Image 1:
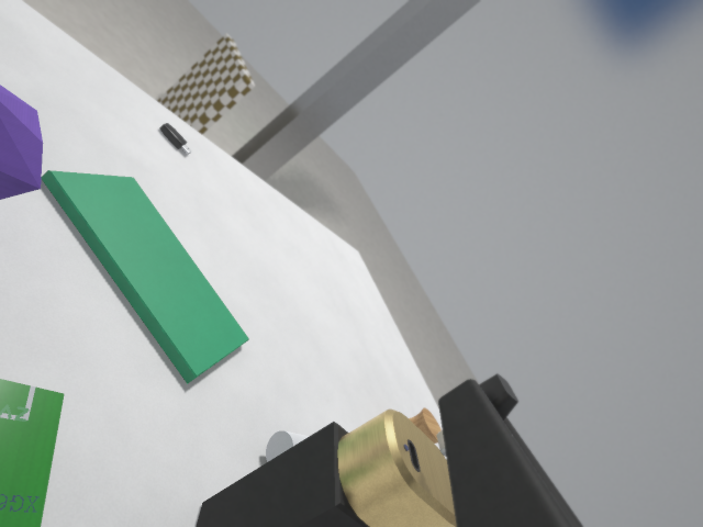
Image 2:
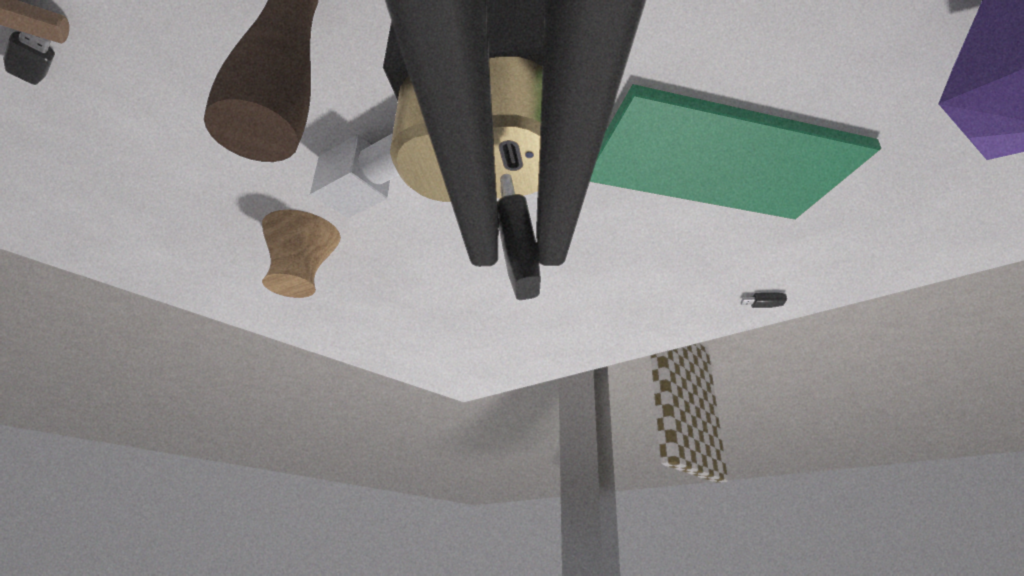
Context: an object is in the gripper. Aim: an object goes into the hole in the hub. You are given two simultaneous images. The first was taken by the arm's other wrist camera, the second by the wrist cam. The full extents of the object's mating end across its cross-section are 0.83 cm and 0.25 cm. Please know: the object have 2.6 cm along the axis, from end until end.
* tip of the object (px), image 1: [440, 445]
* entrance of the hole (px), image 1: [413, 455]
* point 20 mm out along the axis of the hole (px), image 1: [471, 422]
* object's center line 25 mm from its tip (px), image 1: [505, 389]
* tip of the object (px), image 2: [505, 184]
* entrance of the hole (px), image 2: [511, 156]
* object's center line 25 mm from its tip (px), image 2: [527, 284]
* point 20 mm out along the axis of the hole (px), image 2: [509, 228]
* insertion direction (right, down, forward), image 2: [0.03, -0.88, 0.47]
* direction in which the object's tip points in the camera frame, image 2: [-0.17, -0.88, 0.44]
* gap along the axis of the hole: 9 mm
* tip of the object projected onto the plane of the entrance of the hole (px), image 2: [506, 153]
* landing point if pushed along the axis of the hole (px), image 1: [415, 459]
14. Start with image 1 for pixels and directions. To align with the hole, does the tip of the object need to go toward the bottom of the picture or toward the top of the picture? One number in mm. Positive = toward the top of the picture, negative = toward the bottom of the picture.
+1
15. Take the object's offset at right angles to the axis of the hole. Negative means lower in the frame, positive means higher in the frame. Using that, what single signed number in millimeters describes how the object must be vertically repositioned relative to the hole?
+1 mm
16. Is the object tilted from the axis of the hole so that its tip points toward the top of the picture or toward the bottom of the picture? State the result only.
down
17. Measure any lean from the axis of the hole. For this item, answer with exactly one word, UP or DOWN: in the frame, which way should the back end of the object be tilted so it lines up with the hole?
DOWN
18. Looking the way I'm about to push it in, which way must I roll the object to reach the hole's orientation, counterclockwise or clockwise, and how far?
Counterclockwise, 9°.
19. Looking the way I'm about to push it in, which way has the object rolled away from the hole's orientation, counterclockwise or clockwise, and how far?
Clockwise, 9°.
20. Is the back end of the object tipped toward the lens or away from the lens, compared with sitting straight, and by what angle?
Toward the lens, 6°
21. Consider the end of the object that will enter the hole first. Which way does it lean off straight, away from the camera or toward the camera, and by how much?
Away from the camera, 6°
